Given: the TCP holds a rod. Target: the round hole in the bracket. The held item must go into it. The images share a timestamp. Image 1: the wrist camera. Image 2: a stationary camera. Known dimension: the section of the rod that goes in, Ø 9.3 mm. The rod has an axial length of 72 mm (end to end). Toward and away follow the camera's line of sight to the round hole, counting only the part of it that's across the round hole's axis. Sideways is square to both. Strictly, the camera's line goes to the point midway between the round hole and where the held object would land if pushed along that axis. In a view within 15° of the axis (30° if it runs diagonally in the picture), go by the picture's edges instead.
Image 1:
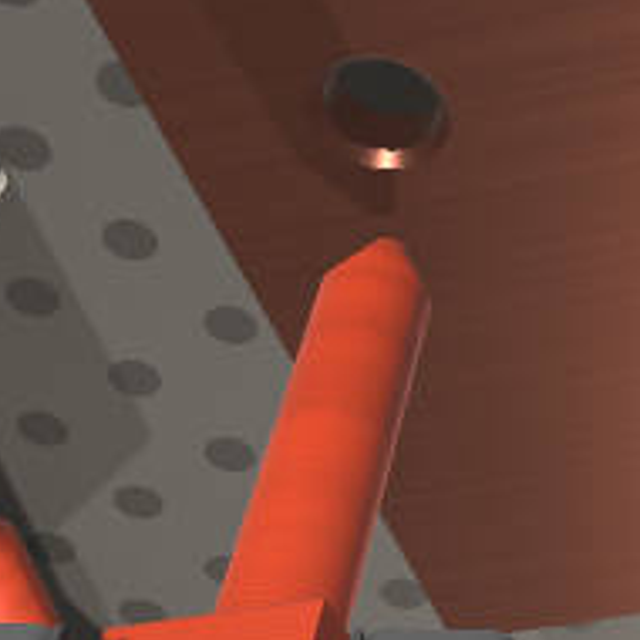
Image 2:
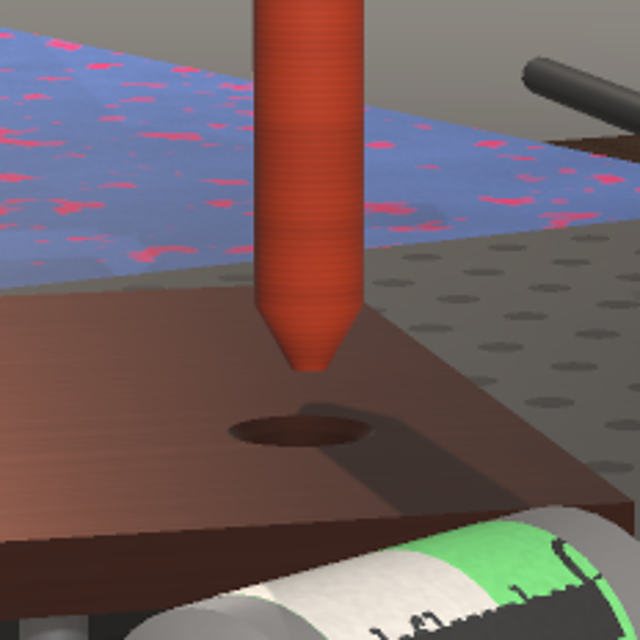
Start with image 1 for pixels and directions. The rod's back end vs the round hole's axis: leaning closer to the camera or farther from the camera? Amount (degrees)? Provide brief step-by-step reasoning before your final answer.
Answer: Tip at (388, 250)
30 mm back along its center line: (303, 545)
If it were straight, that would be at (300, 533)
The difference has a component of 11.5 px farther from the camera
At about 8.77 px/mm, that's 11.5 / 8.77 = 1.3 mm
Its back end leans asin(1.3 / 30) = 2° that way, so its tip points closer to the camera
Answer: Farther, 2°
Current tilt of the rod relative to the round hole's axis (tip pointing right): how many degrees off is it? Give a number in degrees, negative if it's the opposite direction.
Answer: -1
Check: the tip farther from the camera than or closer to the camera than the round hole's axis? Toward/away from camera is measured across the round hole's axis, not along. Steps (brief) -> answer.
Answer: Image 1: tip at (388, 250), round hole at (379, 113)
Image 2: tip at (309, 368), round hole at (301, 430)
Let g be the gap along the axis, d the offset away from image 1's camera, and s the offset to the right in image 1
s ≈ 4.4 mm
In image 1 it looks 10.9 mm out along the axis: 0.66 g + 0.75 d - 0.02 s = 10.9
In image 2 it looks 5.3 mm out along the axis: 0.98 g + 0.2 d + 0.08 s = 5.3
Solving: g = 2.5 mm, d = 12.4 mm
Answer: Farther
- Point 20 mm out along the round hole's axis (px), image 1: (320, 281)
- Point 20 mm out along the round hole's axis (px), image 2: (300, 189)
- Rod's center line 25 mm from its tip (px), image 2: (308, 76)
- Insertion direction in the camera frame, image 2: [-0.02, 0.98, 0.17]
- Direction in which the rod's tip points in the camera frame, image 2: [-0.01, 0.99, 0.13]
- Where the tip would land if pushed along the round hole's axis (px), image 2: (309, 398)
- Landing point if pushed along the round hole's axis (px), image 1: (395, 230)
